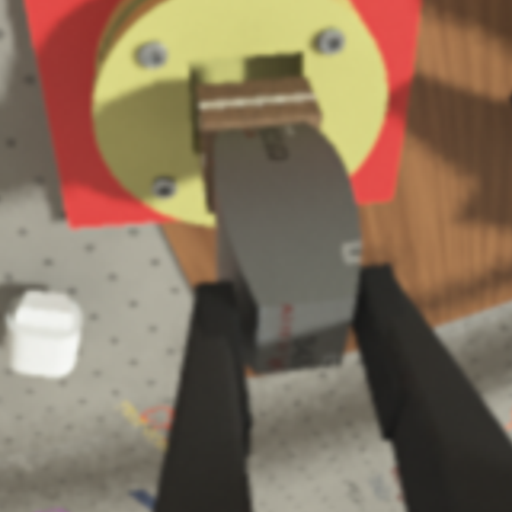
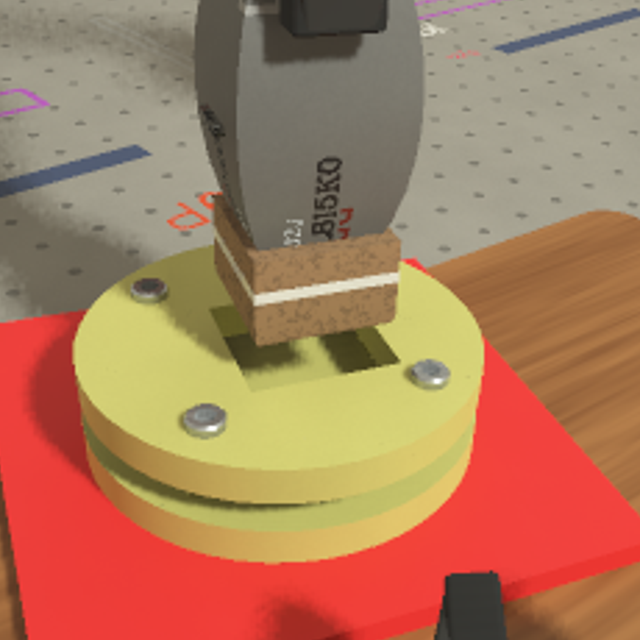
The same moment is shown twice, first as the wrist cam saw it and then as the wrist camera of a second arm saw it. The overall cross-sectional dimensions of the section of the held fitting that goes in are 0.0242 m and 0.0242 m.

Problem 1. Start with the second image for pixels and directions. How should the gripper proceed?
It's lined up and straight, so guide it straight in.
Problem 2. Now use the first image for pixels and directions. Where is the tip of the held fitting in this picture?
[251, 123]
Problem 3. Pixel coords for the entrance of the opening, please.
[247, 105]
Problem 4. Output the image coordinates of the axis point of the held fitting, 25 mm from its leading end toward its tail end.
[270, 195]
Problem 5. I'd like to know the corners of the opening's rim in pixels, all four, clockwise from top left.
[187, 60], [304, 51], [300, 145], [193, 154]
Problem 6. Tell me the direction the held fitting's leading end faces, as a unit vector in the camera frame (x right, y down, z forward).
[-0.01, -0.58, 0.82]
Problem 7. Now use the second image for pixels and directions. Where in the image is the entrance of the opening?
[302, 334]
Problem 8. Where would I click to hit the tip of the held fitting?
[302, 298]
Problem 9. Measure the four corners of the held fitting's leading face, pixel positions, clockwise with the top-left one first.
[219, 276], [341, 257], [390, 322], [258, 346]
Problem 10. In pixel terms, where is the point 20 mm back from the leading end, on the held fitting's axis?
[304, 193]
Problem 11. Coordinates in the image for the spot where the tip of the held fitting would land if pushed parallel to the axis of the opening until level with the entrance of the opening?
[302, 334]
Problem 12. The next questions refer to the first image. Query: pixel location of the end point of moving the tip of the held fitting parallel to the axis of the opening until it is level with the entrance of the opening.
[247, 105]
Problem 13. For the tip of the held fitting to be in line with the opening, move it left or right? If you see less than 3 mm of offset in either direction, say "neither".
neither
